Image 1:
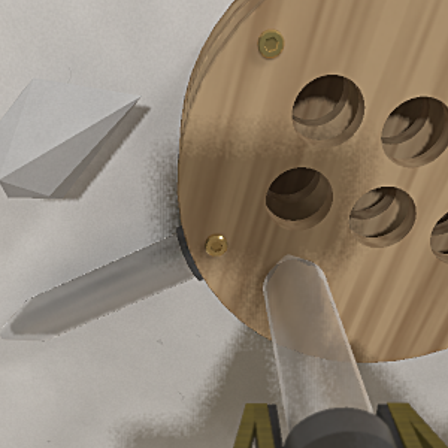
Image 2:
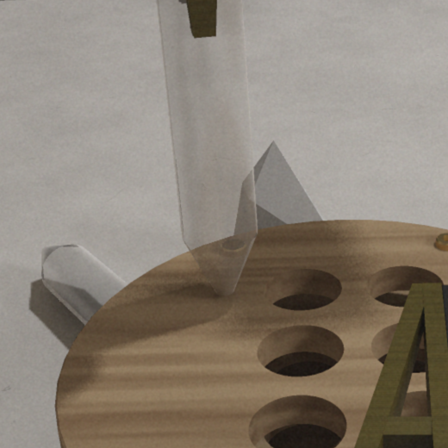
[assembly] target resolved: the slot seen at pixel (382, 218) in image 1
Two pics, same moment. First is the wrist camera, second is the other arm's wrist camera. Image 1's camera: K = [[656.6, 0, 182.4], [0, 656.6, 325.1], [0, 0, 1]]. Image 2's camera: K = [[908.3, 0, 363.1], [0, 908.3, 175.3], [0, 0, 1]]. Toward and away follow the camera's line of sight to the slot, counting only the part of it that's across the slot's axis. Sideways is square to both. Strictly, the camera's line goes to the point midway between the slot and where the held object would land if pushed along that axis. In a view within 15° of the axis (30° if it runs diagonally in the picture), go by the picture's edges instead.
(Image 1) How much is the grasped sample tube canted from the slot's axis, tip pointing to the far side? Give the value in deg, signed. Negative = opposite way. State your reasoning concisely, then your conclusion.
Tip at (288, 261)
50 mm back along its center line: (316, 370)
If it were straight, that would be at (316, 370)
The difference has a component of 0.0 px to the near side
At about 3.91 px/mm, that's 0.0 / 3.91 = 0.0 mm
Its rear end leans asin(0.0 / 50) = 0° that way
Final answer: 0
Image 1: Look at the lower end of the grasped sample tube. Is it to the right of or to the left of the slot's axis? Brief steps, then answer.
Tip at (288, 261), slot at (382, 218)
Gap along the axis ≈ 1.5 mm
Pushed straight in, it lands at (287, 259)
Its miss has a component of 103.4 px left
Scale that way ≈ 3.86 px/mm
Offset = 103.4 / 3.86 = 26.8 mm
Final answer: Left
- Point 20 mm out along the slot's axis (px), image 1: (402, 251)
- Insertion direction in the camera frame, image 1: [0.02, -0.53, 0.84]
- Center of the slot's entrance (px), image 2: (300, 349)
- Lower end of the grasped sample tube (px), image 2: (224, 290)
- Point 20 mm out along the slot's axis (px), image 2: (296, 263)
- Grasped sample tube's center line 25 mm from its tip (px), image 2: (216, 187)
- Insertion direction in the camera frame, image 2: [0.01, 0.91, 0.42]
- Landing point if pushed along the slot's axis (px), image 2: (225, 296)
